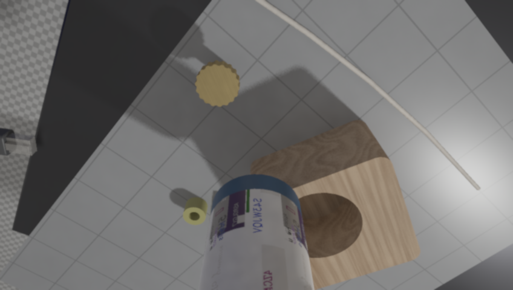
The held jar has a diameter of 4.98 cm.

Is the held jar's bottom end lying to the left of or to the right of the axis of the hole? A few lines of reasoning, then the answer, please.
Leading end at (256, 207), hole at (319, 227)
Gap along the axis ≈ 6.4 mm
Pushed straight in, it lands at (256, 200)
Its miss has a component of 59.4 px left
Scale that way ≈ 1.66 px/mm
Offset = 59.4 / 1.66 = 35.8 mm
=> Left
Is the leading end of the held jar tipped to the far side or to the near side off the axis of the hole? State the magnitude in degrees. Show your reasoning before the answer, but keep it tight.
If it were straight, the held jar would be seen about 39° from end-on
It's seen about 42° from end-on
Its rear end leans 42 - 39 = 3° to the far side, so its leading end points to the near side
=> 3 degrees to the near side
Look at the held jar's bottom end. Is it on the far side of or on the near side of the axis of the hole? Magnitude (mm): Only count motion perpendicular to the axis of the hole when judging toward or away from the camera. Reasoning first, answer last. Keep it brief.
Leading end at (256, 207), hole at (319, 227)
Gap along the axis ≈ 6.4 mm
Pushed straight in, it lands at (256, 200)
Its miss has a component of 34.1 px to the near side
Scale that way ≈ 1.29 px/mm
Offset = 34.1 / 1.29 = 26.4 mm
=> 26.4 mm to the near side
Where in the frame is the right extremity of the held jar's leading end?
(295, 202)
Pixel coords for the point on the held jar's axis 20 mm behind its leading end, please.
(256, 233)
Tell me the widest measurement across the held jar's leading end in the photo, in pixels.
80
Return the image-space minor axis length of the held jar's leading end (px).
60
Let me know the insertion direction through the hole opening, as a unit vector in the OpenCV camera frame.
[0.00, -0.48, 0.88]
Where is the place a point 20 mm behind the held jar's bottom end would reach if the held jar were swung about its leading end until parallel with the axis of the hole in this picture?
(256, 231)
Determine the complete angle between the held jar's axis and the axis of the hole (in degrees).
3
